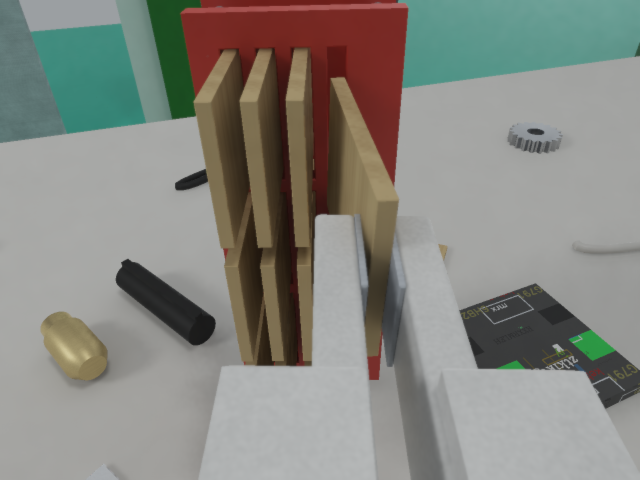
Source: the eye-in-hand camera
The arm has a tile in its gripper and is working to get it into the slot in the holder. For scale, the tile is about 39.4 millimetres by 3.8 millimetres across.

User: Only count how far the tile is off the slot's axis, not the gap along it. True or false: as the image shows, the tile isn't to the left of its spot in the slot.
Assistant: False
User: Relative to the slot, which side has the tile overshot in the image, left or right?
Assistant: Left
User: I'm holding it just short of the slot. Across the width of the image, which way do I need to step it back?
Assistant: To the right.
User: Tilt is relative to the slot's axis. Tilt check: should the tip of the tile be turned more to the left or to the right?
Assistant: right
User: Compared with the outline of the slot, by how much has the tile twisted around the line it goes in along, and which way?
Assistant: Clockwise, 2°.
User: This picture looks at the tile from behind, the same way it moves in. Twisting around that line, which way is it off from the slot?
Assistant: Clockwise.
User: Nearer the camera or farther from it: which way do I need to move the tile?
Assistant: Nearer the camera.
